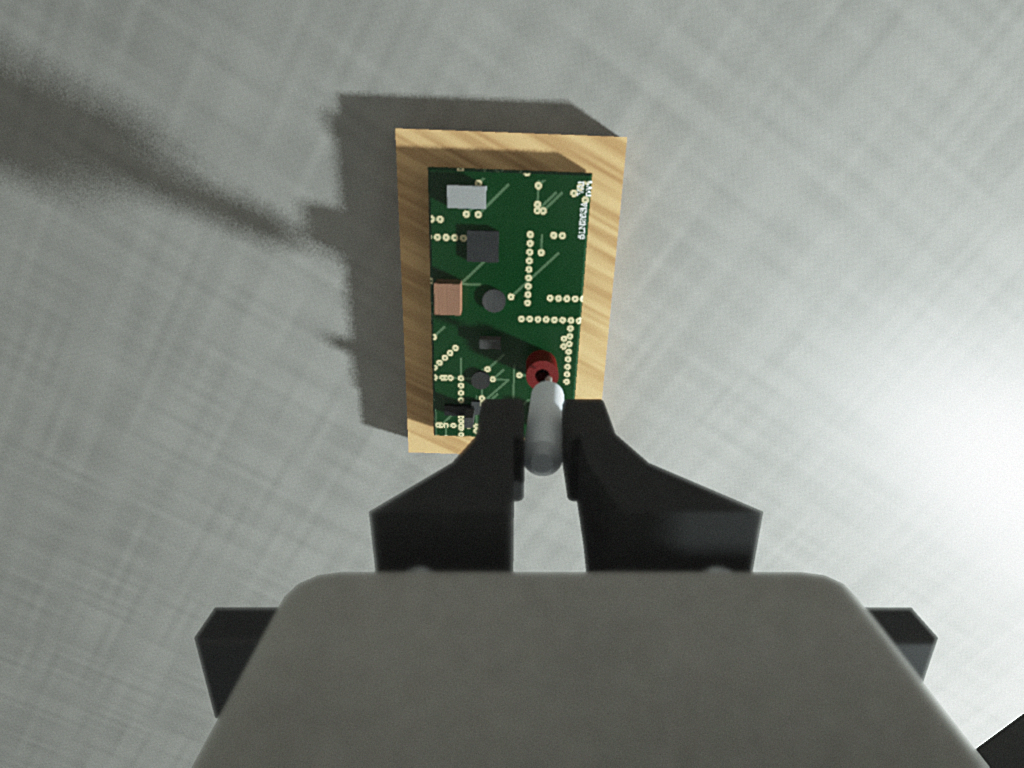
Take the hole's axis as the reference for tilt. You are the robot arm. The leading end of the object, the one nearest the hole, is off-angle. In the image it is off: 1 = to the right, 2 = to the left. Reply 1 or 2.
1
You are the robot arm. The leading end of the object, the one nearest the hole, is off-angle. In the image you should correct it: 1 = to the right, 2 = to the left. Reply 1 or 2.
2
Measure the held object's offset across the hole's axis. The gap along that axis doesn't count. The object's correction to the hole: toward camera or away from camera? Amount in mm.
Away from camera, 0.6 mm.
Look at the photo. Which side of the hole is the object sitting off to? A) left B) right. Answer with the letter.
B
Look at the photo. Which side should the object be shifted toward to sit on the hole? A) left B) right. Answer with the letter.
A
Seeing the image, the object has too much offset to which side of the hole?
The right
